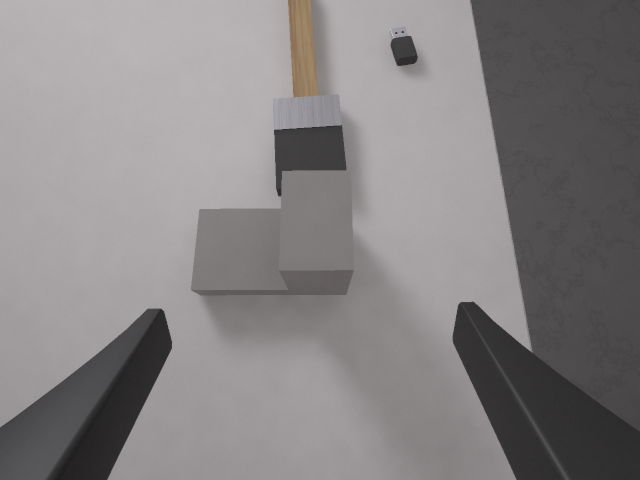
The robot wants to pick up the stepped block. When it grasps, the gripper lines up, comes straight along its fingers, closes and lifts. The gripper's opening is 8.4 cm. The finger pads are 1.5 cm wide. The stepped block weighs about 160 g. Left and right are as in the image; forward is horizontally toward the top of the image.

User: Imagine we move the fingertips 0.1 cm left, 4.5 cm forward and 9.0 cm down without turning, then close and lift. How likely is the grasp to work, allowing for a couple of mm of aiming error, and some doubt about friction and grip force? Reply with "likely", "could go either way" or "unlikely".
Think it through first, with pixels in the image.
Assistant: Open fingertips: [241, 258] and [391, 255]
Their height above the table: 3.6 cm
Way in: clear.
The fingers overlap it by 2.9 cm from their tips.
Width at the pads: 3.4 cm
Once gripped, the pads press on it head-on.
Weight: about 160 g
Center of mass: [293, 243]
The pads can hold that.
Answer: likely

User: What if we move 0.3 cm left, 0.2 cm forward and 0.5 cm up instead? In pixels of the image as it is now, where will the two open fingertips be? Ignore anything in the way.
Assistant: [149, 319] and [448, 312]

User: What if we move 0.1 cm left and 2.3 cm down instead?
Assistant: [190, 332] and [430, 327]

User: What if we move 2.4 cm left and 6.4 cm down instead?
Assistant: [172, 339] and [356, 335]

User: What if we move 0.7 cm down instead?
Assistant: [177, 329] and [447, 323]
